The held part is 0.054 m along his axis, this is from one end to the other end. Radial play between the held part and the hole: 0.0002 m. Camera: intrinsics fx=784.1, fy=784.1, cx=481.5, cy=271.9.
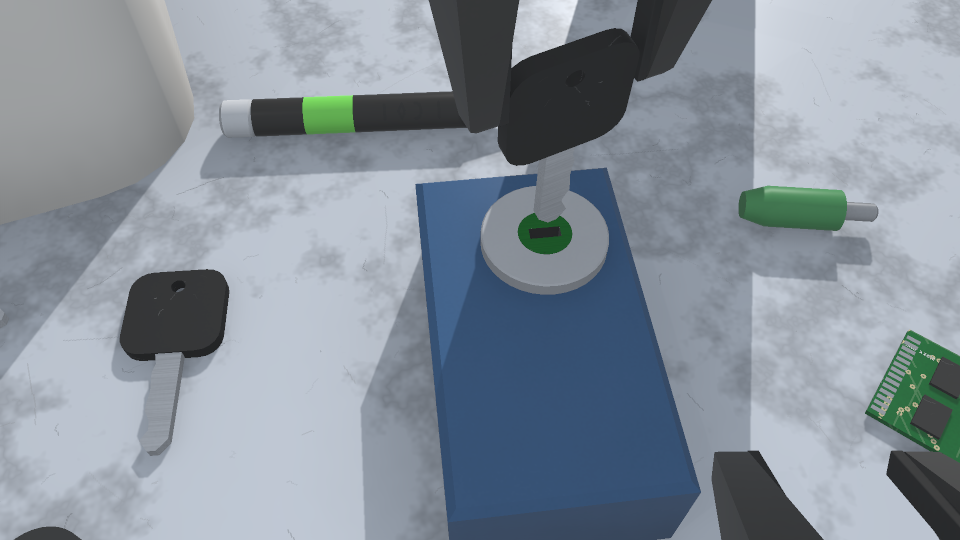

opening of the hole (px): (544, 232)
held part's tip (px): (549, 216)
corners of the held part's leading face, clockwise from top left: (542, 213), (550, 210), (556, 219), (547, 222)
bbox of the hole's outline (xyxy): [528, 226, 561, 239]
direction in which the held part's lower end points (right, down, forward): [0.00, 0.47, 0.88]
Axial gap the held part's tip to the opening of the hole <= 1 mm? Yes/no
no
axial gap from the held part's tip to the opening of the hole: 7.4 mm
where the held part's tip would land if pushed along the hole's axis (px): (546, 235)
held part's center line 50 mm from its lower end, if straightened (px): (570, 41)
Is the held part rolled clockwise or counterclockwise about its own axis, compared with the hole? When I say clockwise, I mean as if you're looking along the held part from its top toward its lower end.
counterclockwise
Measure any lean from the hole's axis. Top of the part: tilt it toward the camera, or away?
Away
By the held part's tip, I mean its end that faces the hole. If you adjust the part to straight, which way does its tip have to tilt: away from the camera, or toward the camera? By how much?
Toward the camera, 8 degrees
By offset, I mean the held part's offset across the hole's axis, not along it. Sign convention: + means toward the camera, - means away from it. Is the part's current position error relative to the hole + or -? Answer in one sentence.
The error is +.
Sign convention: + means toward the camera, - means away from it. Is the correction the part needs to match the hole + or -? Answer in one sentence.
The correction is -.
